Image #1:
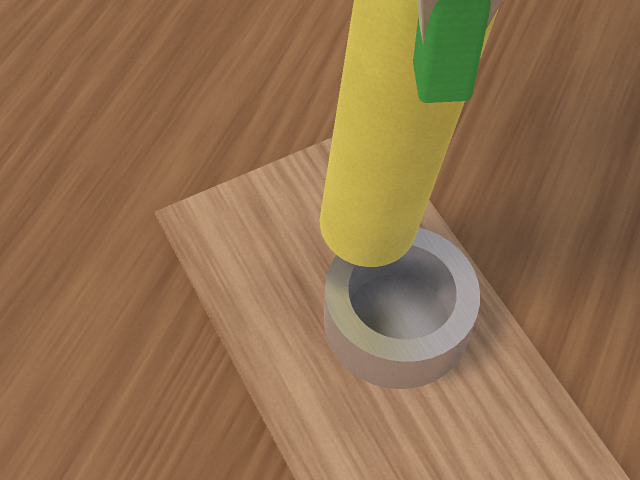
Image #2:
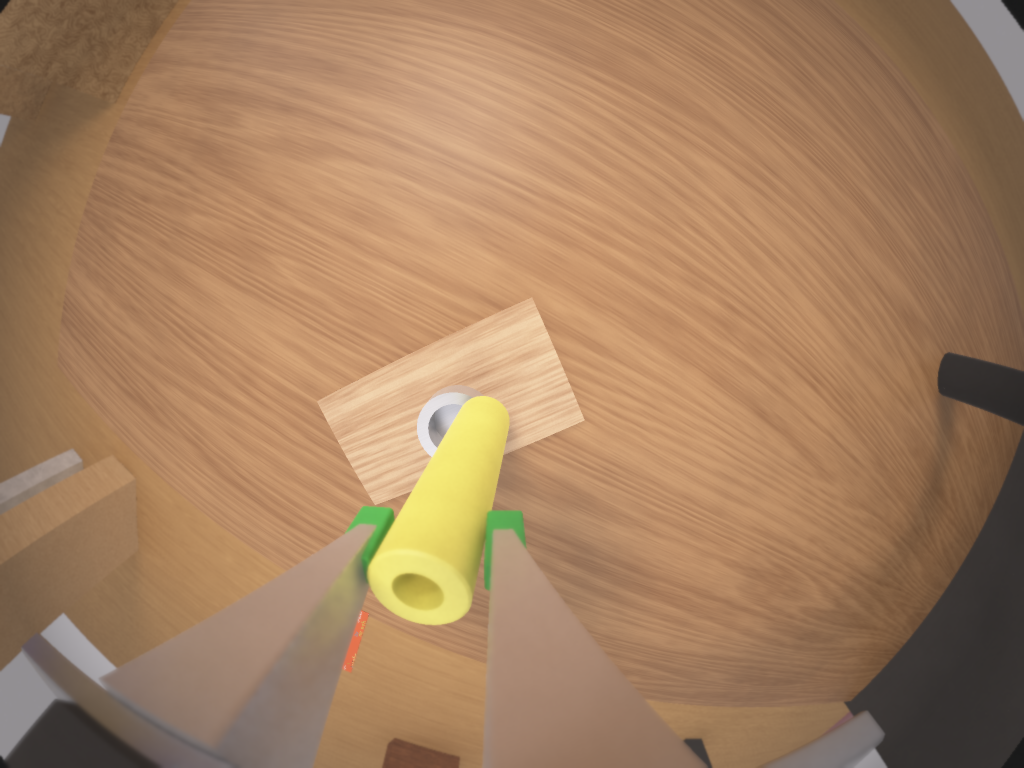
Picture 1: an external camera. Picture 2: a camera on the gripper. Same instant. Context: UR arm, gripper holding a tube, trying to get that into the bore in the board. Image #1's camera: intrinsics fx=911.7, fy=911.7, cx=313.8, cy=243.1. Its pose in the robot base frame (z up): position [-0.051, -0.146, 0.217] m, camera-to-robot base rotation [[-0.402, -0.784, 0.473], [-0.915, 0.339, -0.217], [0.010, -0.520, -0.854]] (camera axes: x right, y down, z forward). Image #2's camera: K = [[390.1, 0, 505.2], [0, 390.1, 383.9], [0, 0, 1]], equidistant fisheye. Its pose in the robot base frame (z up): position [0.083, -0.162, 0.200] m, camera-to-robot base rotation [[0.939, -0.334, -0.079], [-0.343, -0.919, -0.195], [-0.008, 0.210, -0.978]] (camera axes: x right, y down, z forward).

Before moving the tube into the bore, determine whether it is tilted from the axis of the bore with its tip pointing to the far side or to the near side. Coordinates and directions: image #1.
Far side
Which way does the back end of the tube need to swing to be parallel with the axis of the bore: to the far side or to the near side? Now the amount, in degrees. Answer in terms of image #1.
Far side, 4°
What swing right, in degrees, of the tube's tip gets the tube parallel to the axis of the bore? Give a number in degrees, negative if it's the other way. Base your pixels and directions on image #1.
4
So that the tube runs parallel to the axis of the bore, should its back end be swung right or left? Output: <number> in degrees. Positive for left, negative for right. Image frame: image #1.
4
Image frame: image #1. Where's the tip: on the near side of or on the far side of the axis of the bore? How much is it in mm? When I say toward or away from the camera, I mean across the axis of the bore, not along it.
Far side, 12.8 mm
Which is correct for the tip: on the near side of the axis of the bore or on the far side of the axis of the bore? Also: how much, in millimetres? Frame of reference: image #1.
Far side, 12.8 mm
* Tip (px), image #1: (368, 223)
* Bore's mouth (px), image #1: (402, 290)
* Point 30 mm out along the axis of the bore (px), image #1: (415, 224)
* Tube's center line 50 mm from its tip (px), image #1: (399, 102)
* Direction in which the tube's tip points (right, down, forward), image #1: [-0.07, 0.46, 0.89]
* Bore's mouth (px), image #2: (454, 430)
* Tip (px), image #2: (483, 420)
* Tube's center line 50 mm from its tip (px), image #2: (463, 471)
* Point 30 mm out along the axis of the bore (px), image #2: (445, 453)
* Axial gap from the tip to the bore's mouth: 8.1 mm
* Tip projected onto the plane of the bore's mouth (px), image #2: (484, 415)
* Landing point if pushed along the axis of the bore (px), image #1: (366, 240)
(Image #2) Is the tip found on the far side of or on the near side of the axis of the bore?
Near side
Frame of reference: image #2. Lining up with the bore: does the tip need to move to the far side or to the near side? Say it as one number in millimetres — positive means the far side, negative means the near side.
11.8
